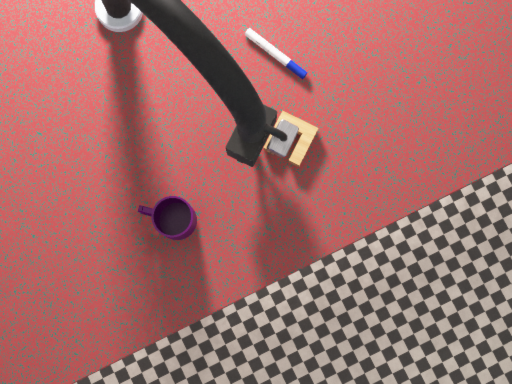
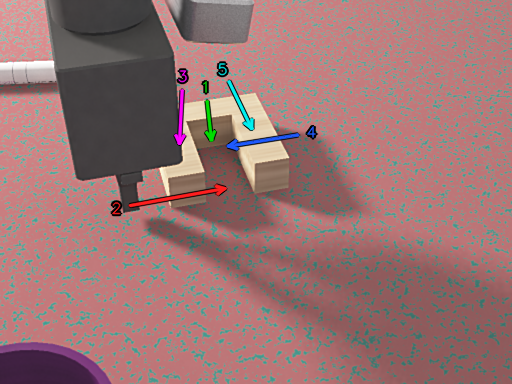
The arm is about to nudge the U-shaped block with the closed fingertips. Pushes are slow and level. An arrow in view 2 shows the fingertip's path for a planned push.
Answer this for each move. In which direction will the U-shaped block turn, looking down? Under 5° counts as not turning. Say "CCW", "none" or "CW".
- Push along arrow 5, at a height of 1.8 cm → CW
